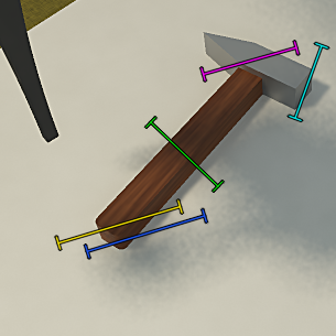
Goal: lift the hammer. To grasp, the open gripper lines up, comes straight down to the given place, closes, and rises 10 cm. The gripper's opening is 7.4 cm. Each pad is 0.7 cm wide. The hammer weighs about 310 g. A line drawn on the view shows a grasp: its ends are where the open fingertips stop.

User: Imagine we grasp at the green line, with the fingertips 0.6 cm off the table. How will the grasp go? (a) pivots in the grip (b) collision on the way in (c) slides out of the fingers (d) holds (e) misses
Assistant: a
